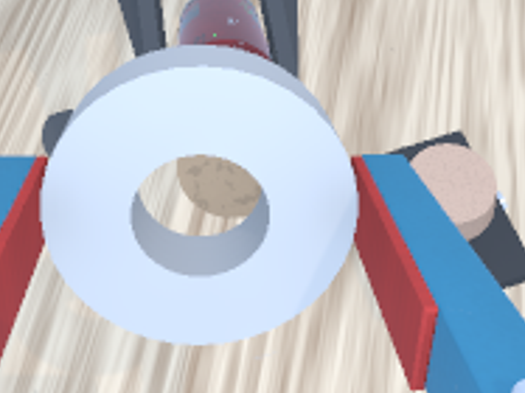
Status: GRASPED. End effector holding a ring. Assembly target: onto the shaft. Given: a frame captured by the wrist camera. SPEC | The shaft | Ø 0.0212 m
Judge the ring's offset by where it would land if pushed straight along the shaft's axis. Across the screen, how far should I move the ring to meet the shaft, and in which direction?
6.3 mm to the right
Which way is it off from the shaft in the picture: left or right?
Left
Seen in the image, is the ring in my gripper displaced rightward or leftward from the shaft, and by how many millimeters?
Leftward, 6.3 mm
